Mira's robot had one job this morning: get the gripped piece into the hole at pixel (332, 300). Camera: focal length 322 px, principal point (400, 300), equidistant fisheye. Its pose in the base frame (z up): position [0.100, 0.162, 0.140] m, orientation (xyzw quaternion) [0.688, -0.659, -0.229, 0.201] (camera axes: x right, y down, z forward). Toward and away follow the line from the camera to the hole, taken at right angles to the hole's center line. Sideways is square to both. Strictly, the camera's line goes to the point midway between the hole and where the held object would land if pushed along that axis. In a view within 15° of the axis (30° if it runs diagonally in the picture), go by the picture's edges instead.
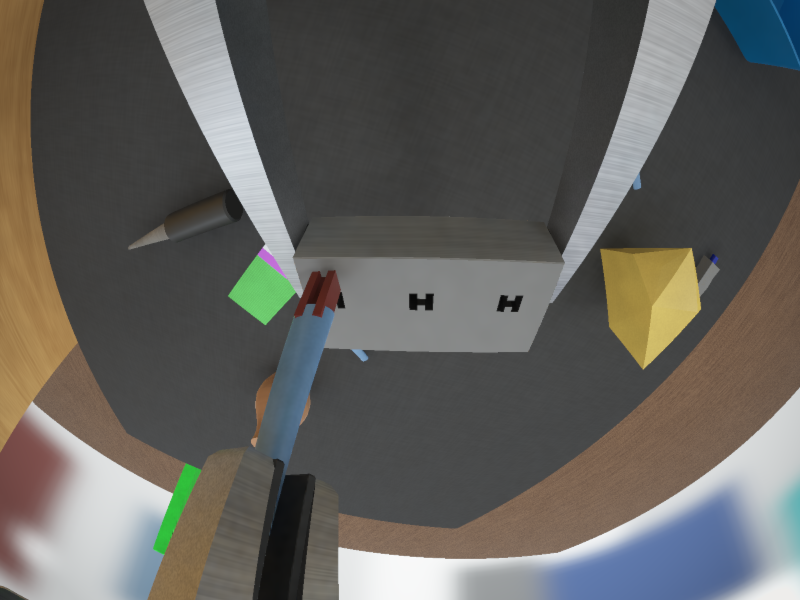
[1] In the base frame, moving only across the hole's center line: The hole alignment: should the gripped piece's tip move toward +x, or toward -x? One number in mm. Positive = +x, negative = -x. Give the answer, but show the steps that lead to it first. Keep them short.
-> Move to the right ≈ 2.6 mm, along [-0.33, -0.94, -0.06]
Move away from the viewer ≈ 7.6 mm, along [-0.93, 0.33, -0.17]
x: 2.6 × -0.33 + 7.6 × -0.93 = -7.9 mm
Answer: -7.9

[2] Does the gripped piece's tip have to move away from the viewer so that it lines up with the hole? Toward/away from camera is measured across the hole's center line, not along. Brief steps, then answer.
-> Tip at (326, 280), hole at (332, 300)
Gap along the axis ≈ 1.7 mm
Pushed straight in, it lands at (328, 275)
Its miss has a component of 23.0 px toward the viewer
Scale that way ≈ 3.01 px/mm
Offset = 23.0 / 3.01 = 7.6 mm
Answer: Yes

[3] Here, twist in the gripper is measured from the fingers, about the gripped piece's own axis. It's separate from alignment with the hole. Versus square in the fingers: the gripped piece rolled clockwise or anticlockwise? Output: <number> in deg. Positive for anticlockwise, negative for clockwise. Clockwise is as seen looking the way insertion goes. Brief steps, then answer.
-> Across its tip, its midline runs from (315, 280) to (338, 279)
Square in the fingers, that would run from (318, 285) to (335, 274)
So it's rolled about 29° clockwise
Answer: -29

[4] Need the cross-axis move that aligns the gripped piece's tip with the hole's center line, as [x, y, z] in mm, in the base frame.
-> [-7.9, 0.1, -1.4]

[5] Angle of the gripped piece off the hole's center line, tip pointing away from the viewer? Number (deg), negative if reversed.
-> 3

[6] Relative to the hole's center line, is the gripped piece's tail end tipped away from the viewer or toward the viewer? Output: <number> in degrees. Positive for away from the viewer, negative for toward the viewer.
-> -3

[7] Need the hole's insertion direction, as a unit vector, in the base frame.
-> [0.18, 0.00, -0.98]

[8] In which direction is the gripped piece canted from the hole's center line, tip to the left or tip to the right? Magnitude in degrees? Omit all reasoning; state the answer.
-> Right, 1°

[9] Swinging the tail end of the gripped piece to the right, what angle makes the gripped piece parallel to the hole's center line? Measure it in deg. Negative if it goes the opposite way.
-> 1

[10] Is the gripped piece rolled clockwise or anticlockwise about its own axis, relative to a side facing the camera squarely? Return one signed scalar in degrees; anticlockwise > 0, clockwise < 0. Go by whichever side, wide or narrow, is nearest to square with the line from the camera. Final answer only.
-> 30

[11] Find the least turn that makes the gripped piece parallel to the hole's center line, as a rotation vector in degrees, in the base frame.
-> [0, -4, 0]
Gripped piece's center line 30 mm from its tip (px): (287, 399)
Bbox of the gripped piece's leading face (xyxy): [312, 269, 340, 289]
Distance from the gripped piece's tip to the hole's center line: 8.0 mm
